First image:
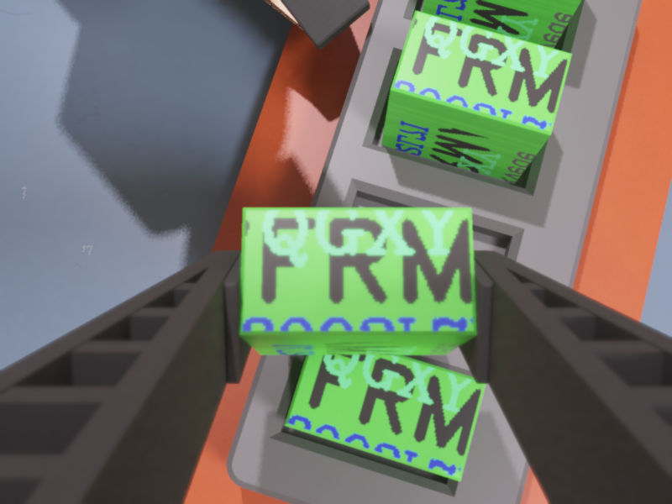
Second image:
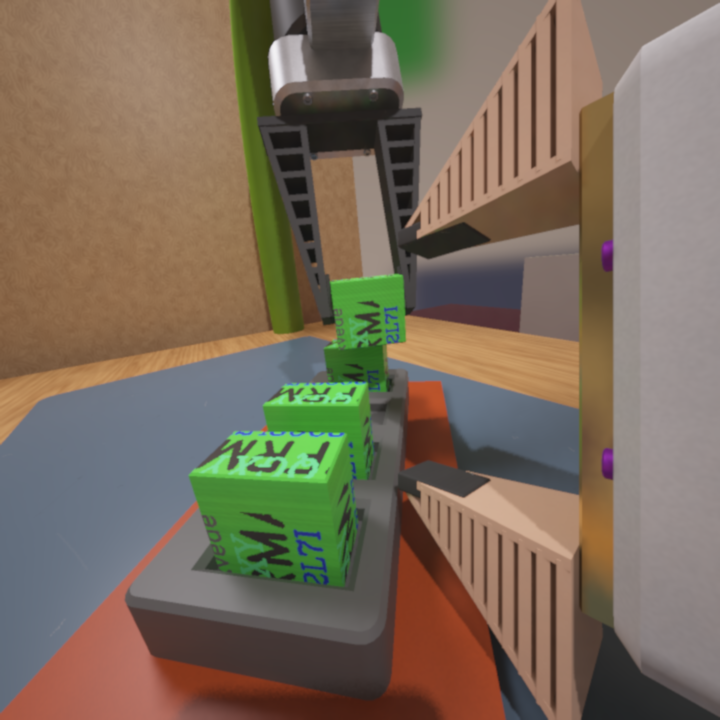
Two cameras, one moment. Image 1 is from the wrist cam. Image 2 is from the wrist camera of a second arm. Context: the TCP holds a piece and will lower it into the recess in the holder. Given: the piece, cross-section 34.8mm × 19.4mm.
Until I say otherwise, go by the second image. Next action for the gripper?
Twist the piece 17.2° clockwise, as seen from its rear end. Shift the piece 15.9 mm left and 17.3 mm towards the camera. Then slide it straight in.

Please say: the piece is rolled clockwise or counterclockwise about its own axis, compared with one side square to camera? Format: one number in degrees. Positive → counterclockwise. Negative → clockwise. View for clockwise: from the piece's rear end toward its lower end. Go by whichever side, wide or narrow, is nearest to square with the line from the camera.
7.2
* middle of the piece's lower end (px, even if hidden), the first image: (352, 304)
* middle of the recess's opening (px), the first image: (421, 257)
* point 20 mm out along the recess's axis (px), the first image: (432, 236)
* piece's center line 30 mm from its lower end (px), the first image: (357, 274)
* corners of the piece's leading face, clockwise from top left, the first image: (266, 258), (438, 258), (441, 352), (264, 352)
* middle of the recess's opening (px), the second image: (347, 410)
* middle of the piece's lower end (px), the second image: (370, 342)
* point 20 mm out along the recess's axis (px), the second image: (342, 374)
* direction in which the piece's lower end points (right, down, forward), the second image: [0.10, 0.95, 0.30]
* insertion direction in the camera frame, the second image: [0.10, 0.95, 0.30]
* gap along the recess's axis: 30.3 mm
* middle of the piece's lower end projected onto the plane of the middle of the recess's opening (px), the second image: (374, 393)
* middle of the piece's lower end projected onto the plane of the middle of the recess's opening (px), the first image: (349, 324)
